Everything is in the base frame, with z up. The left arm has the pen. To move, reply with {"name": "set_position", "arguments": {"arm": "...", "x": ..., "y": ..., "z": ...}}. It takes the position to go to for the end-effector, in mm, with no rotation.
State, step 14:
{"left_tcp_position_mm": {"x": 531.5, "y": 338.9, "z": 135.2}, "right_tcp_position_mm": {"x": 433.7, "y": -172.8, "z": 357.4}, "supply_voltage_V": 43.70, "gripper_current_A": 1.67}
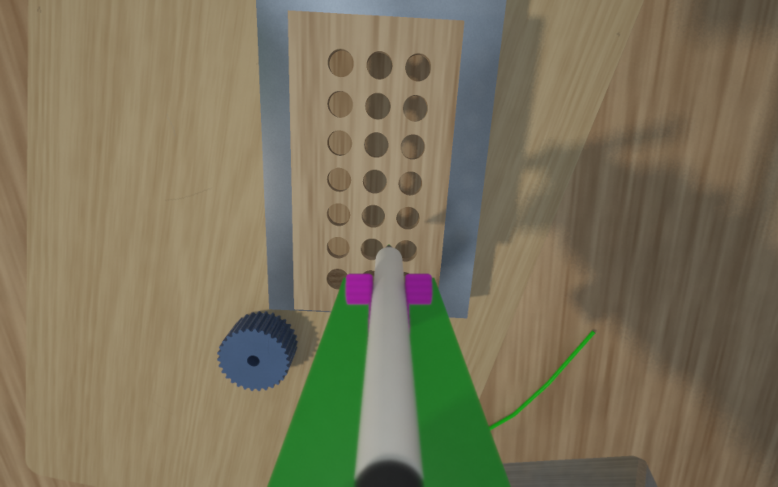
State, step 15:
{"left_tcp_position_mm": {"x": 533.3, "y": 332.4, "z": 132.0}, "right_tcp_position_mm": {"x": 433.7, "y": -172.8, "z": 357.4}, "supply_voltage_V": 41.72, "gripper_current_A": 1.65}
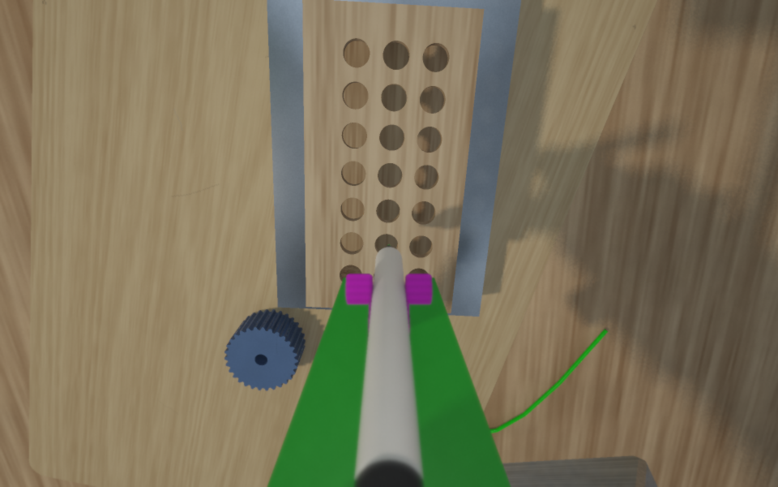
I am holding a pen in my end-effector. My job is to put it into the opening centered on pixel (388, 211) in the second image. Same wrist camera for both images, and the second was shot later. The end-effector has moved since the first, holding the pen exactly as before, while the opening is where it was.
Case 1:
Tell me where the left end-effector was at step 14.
{"x": 531.5, "y": 338.9, "z": 135.2}
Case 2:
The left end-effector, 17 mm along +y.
{"name": "set_position", "arguments": {"arm": "left", "x": 533.3, "y": 349.4, "z": 132.0}}
